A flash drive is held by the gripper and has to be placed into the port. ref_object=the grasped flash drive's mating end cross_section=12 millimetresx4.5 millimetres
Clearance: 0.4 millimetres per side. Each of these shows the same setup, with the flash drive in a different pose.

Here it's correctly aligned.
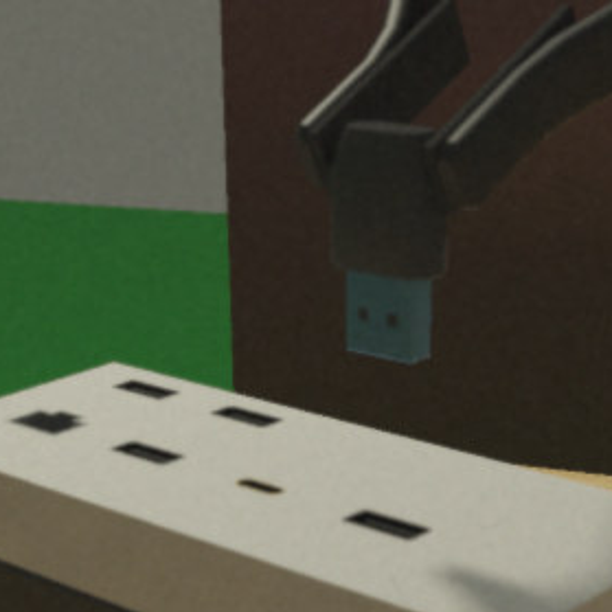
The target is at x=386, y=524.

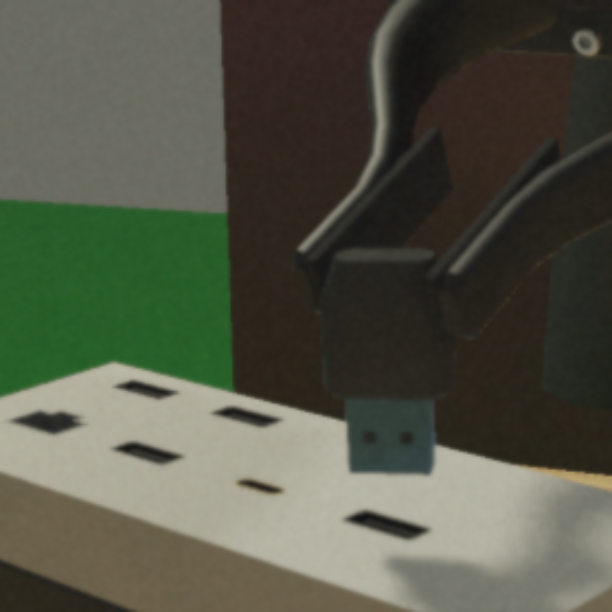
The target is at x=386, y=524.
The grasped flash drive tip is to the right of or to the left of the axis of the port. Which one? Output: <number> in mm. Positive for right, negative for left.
1
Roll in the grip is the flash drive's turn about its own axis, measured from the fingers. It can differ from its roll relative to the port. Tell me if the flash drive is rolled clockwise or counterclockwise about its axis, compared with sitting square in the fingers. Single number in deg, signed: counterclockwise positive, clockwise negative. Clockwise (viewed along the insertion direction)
24
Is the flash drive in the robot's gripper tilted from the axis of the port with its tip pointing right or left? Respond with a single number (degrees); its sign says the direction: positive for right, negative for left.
2
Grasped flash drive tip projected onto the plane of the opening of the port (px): x=391, y=540
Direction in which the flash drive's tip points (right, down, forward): [0.07, 0.87, 0.49]

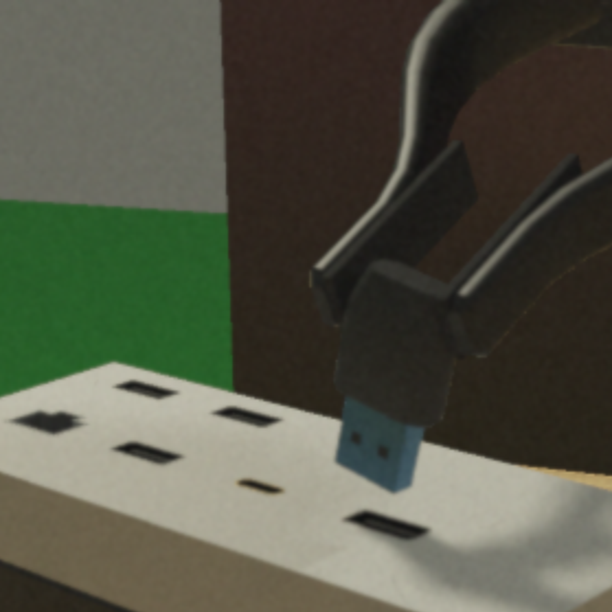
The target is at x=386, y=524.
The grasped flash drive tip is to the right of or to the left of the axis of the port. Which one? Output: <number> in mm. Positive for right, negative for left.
-2
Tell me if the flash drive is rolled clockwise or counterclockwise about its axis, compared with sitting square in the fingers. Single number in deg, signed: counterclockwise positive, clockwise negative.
0
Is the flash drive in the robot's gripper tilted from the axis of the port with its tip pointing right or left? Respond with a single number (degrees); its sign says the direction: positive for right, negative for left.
-10
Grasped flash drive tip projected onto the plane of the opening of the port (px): x=372, y=518
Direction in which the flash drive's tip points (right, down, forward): [-0.14, 0.82, 0.55]

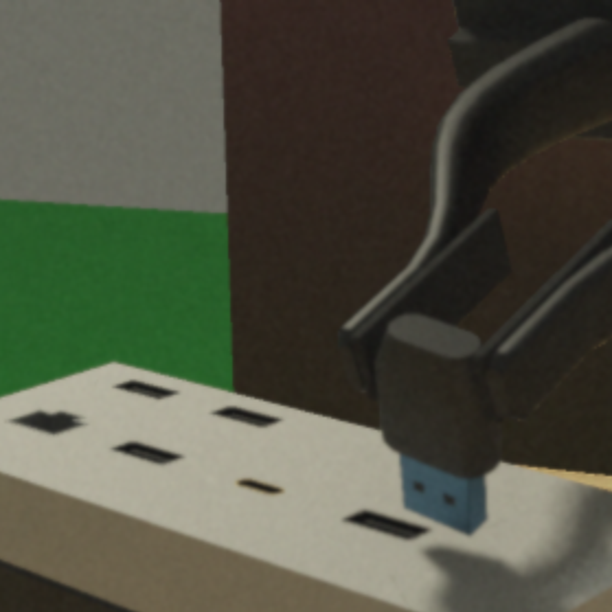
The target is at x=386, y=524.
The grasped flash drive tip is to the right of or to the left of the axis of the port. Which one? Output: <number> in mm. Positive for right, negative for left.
9
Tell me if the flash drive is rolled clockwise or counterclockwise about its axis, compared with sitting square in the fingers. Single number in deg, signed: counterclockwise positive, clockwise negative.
-1
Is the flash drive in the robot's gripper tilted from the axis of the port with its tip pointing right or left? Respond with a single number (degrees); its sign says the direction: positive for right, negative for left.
4
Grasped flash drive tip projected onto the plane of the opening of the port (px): x=444, y=544
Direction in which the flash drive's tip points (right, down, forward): [0.13, 0.69, 0.71]

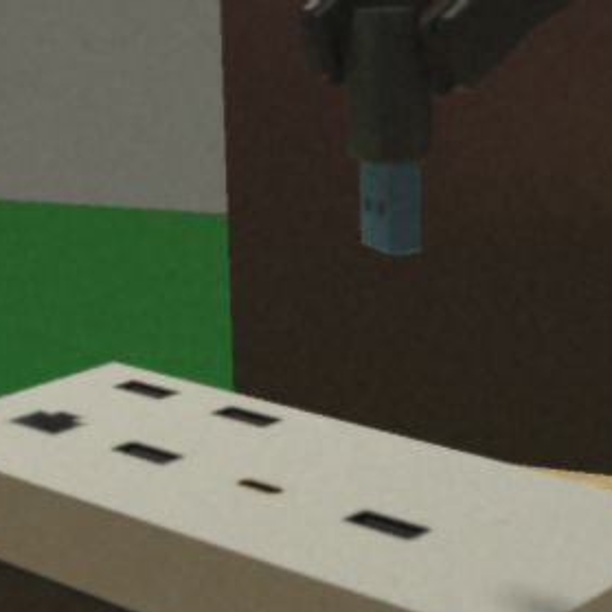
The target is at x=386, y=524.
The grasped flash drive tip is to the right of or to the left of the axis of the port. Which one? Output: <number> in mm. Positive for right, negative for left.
0
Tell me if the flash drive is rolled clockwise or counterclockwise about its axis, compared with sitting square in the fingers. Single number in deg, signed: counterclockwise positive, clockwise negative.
-31
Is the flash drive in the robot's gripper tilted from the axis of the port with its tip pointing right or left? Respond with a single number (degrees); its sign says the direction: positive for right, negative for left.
2
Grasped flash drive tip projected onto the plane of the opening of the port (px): x=388, y=520
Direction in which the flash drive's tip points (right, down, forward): [0.05, 0.92, 0.38]

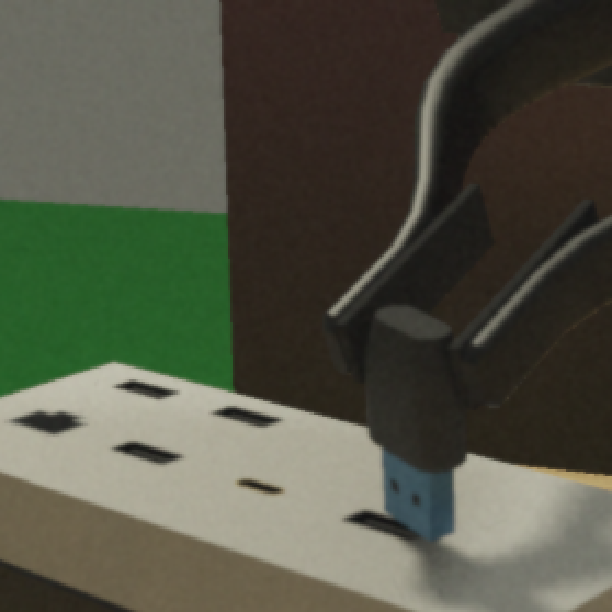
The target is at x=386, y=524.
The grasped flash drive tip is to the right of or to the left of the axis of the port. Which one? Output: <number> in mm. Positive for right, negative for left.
5
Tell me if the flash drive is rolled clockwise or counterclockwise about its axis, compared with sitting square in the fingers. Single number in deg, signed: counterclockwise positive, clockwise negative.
-17
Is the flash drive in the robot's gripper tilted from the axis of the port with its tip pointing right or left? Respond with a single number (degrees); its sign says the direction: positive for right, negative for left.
3
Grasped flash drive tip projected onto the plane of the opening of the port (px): x=419, y=538
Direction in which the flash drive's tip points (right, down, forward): [0.08, 0.83, 0.55]

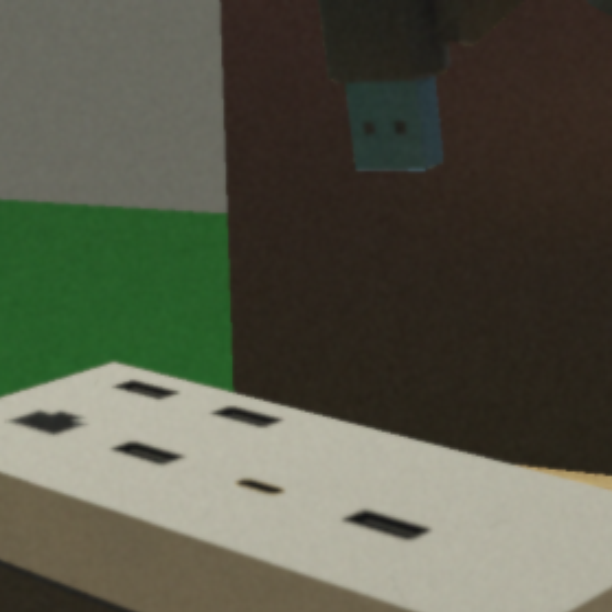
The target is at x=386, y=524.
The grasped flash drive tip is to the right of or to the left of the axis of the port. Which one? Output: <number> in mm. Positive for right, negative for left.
1
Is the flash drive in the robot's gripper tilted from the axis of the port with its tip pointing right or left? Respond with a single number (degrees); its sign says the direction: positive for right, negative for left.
7
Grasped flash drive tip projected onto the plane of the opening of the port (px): x=395, y=520
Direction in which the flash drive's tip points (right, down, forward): [0.15, 0.88, 0.45]

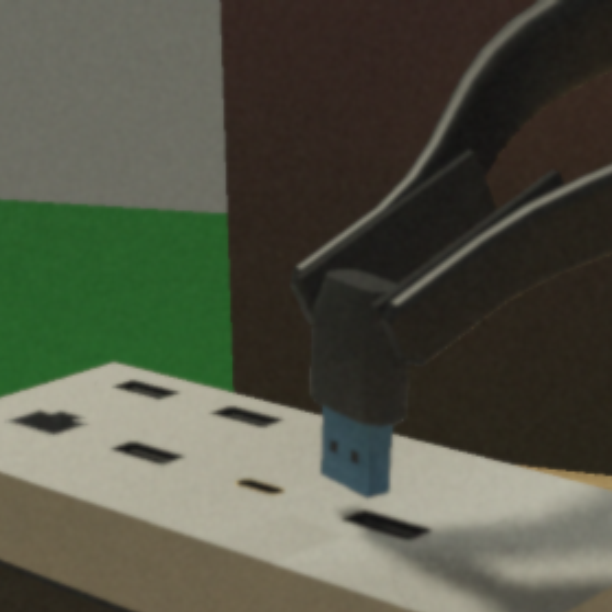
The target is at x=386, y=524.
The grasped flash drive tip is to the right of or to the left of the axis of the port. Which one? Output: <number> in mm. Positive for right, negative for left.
-5
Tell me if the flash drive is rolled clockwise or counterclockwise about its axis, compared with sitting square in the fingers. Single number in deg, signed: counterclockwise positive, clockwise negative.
4
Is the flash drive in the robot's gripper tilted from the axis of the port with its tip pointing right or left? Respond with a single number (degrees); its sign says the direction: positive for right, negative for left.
-2
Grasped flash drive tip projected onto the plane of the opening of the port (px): x=354, y=511
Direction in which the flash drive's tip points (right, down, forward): [-0.01, 0.89, 0.46]
